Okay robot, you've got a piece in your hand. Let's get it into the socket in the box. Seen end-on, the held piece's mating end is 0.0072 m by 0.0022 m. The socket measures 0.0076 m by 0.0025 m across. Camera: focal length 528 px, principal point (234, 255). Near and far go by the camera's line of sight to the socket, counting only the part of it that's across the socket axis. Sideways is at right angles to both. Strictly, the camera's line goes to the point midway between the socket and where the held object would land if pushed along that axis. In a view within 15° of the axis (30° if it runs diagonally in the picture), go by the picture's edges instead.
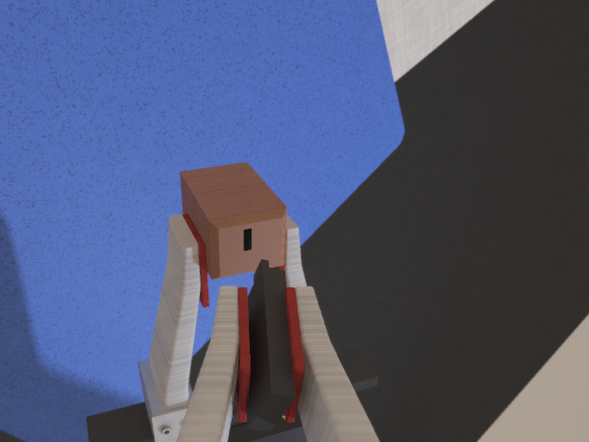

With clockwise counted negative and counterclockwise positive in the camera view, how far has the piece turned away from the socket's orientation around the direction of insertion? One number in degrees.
-15.7°

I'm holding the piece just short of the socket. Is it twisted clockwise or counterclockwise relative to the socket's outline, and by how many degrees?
Clockwise, 15.7 degrees.

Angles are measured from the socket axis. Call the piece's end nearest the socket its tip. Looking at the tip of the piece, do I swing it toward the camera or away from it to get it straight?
Away

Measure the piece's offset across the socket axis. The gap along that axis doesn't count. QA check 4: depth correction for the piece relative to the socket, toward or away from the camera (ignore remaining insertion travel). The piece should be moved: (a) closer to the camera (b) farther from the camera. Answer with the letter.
a

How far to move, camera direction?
1.3 mm toward the camera.

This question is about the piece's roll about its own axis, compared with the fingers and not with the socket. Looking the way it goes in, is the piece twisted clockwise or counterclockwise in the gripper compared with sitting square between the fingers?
It's twisted clockwise in the gripper.

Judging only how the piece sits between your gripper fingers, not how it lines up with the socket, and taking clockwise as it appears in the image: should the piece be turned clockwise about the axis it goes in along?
No

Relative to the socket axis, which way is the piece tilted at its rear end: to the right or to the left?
left

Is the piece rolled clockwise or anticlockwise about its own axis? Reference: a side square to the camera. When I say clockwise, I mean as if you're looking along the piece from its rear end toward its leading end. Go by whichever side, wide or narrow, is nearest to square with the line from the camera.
clockwise

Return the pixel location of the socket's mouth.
(247, 239)

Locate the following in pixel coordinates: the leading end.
(260, 267)

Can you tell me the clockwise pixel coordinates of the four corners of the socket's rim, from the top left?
(243, 229), (251, 228), (251, 249), (243, 251)

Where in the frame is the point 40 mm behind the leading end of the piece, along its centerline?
(269, 394)

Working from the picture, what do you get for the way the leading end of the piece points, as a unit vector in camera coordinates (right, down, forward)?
[-0.01, -0.71, 0.71]

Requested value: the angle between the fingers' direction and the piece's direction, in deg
0.0°

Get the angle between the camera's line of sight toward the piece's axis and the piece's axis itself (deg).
46.5°

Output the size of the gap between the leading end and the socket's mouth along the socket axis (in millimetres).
12.8 mm

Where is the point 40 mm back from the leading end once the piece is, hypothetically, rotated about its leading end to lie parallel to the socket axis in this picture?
(324, 364)

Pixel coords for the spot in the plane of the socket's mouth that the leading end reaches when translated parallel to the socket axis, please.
(245, 245)

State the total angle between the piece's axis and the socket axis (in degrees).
21.2°
